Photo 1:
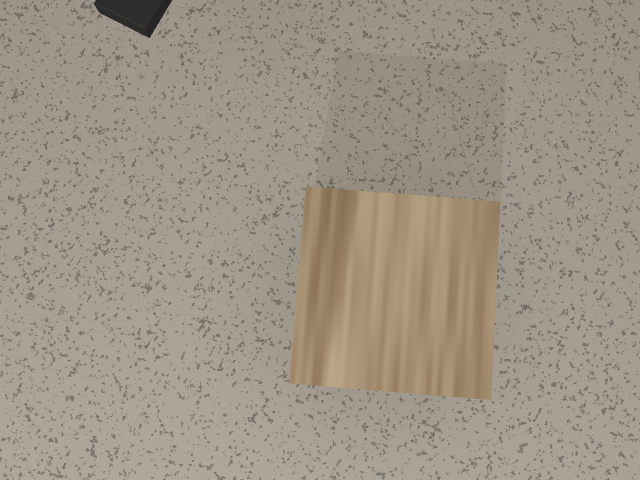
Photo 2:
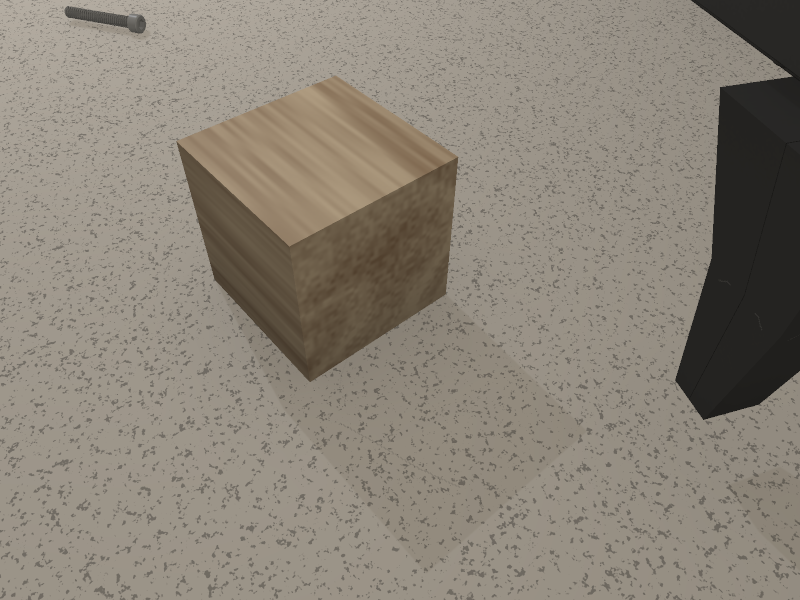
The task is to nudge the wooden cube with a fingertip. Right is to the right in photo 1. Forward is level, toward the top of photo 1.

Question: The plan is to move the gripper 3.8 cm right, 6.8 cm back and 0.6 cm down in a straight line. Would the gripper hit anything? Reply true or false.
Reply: false
